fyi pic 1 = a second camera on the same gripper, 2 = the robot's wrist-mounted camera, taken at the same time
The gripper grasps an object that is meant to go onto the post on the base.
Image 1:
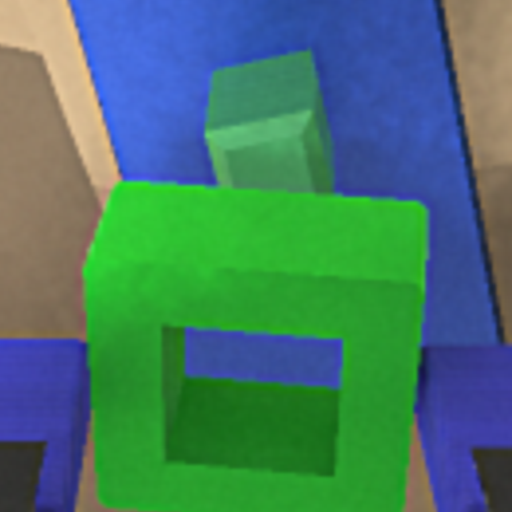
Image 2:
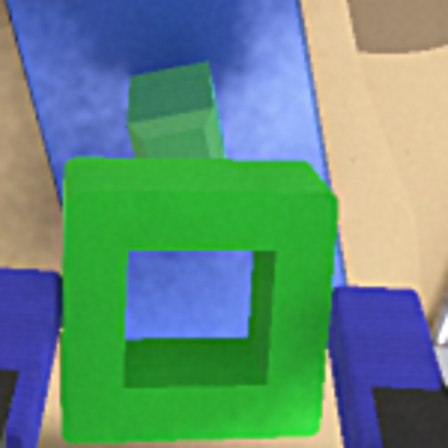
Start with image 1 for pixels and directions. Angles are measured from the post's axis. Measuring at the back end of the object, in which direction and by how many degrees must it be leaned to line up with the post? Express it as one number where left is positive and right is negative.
-5.2°

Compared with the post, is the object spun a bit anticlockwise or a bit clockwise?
clockwise

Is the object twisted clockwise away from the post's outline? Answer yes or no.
Yes

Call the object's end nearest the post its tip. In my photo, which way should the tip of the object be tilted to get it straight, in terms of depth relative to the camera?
Away from the camera

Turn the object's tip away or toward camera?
away
